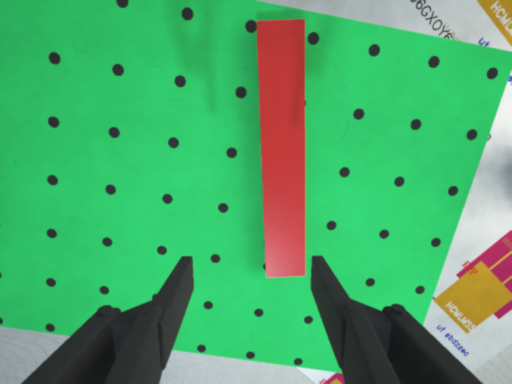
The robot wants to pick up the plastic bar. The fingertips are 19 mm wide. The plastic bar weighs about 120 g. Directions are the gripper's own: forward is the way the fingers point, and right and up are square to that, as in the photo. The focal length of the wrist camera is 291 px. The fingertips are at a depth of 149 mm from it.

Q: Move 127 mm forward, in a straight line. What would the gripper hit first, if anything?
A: The plastic bar

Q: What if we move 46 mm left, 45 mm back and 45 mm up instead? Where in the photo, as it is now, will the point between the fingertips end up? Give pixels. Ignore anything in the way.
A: (110, 215)

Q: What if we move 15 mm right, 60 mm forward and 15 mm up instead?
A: (273, 210)
